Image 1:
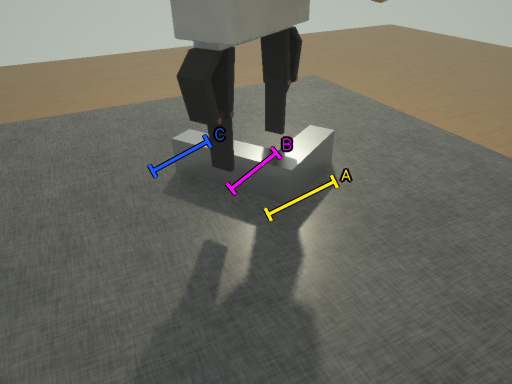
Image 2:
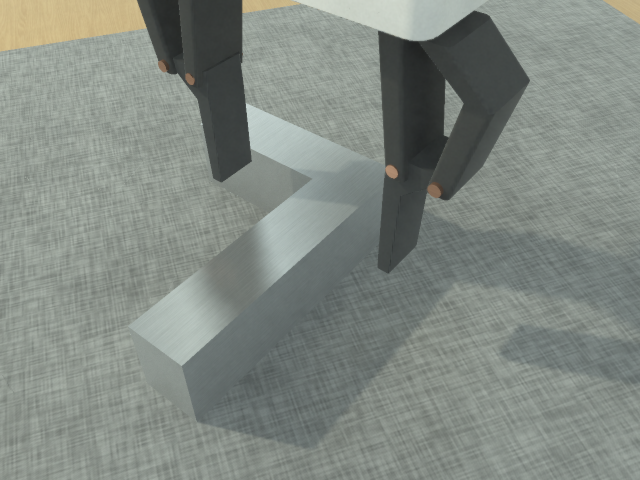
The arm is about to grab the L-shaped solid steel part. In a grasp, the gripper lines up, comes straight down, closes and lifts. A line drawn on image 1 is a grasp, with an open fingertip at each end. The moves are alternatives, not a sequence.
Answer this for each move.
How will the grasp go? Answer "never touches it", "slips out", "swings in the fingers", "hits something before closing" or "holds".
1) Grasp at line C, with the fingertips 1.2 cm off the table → swings in the fingers
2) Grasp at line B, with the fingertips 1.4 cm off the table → holds
